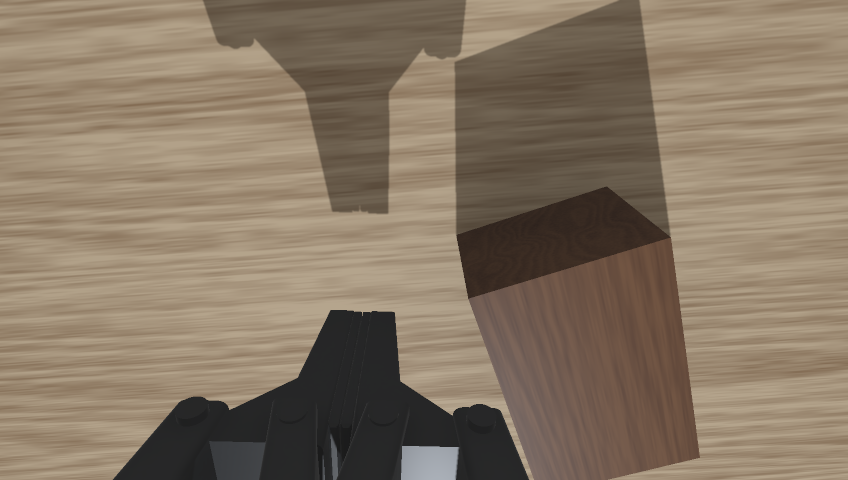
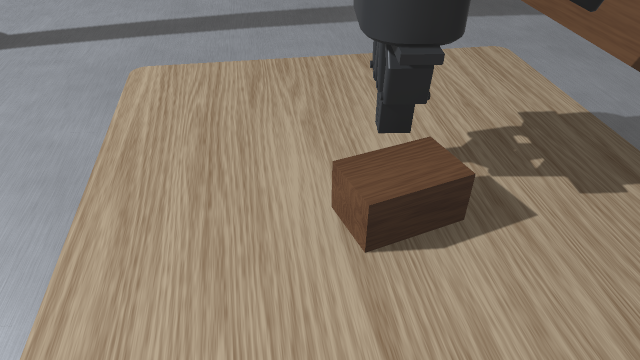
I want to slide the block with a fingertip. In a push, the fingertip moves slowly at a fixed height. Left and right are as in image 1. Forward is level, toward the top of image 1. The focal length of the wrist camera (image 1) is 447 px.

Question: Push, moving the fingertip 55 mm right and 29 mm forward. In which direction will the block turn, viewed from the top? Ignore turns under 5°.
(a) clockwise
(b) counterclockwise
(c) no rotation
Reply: a
